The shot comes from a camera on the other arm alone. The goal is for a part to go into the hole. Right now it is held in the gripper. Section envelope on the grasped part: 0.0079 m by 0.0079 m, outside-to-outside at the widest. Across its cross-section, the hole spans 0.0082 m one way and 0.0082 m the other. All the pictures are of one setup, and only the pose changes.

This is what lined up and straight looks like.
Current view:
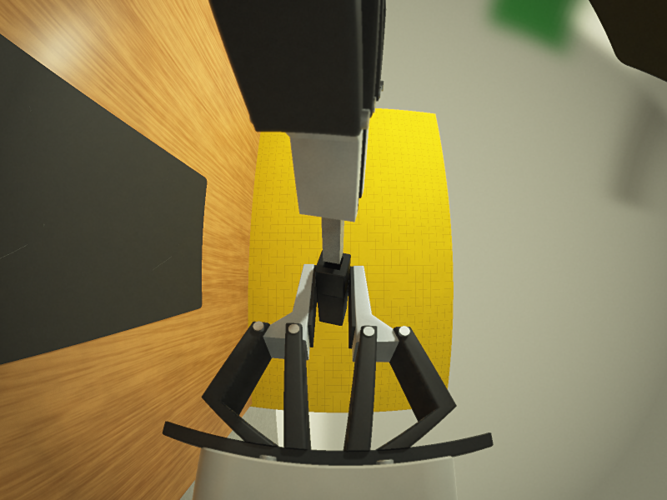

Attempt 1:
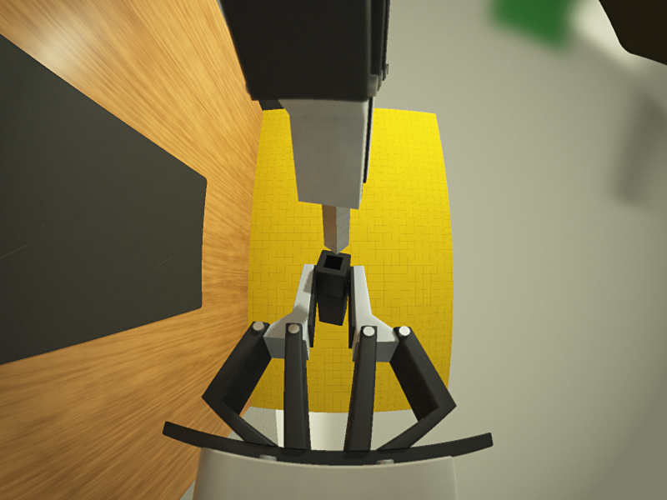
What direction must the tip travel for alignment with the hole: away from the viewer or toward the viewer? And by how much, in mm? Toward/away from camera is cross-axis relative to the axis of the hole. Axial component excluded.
0 mm

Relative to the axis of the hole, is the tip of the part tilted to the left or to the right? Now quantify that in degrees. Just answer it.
right, 1 deg

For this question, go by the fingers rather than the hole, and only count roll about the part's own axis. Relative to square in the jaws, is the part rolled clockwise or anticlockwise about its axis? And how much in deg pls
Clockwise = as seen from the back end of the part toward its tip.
clockwise, 31 deg

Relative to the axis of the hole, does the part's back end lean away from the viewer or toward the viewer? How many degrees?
toward, 2 deg

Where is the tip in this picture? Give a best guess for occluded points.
(336, 245)

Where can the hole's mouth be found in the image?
(333, 262)

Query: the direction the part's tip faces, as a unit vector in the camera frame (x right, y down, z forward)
[0.01, 0.67, 0.74]

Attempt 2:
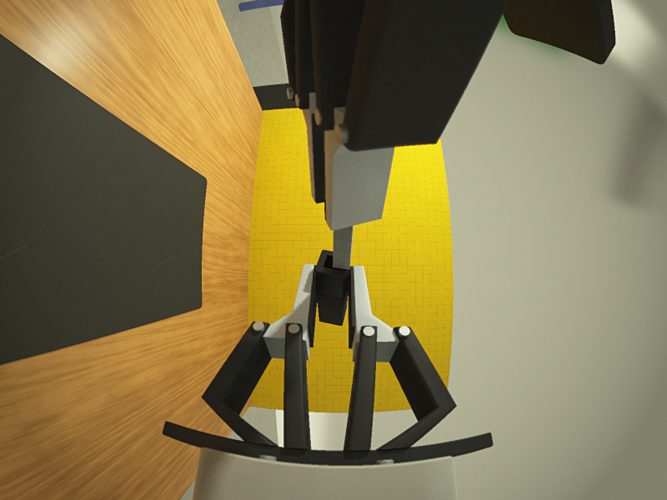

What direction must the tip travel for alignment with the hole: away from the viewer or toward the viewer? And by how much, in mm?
away, 1 mm

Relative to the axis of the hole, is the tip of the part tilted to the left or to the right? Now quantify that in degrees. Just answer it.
left, 1 deg

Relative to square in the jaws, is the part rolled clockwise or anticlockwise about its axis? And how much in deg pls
clockwise, 30 deg

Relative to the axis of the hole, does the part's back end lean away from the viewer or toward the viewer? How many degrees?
away, 3 deg

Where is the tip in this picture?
(342, 262)

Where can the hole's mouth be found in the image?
(333, 262)

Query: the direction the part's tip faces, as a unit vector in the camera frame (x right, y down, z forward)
[-0.01, 0.73, 0.68]

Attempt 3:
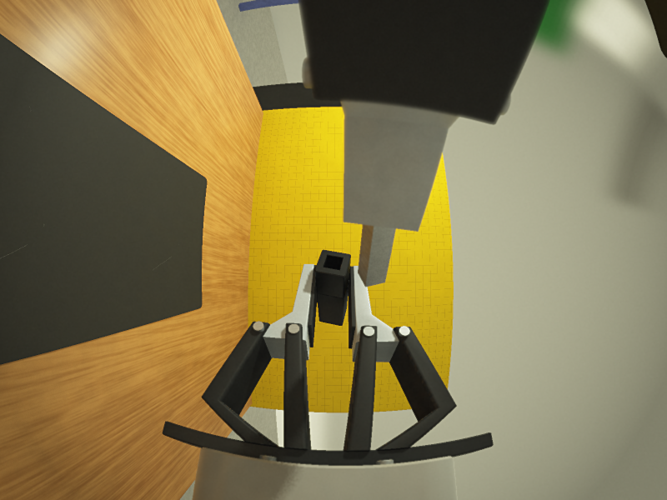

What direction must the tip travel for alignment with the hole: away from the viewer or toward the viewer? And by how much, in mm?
away, 23 mm

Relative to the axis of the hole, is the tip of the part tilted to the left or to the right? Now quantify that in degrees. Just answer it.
0 deg

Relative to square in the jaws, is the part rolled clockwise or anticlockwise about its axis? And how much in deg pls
anticlockwise, 27 deg

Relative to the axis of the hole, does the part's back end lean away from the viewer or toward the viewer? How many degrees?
away, 7 deg

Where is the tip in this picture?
(371, 277)

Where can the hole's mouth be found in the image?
(333, 262)

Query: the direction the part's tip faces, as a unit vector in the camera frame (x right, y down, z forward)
[-0.02, 0.78, 0.63]
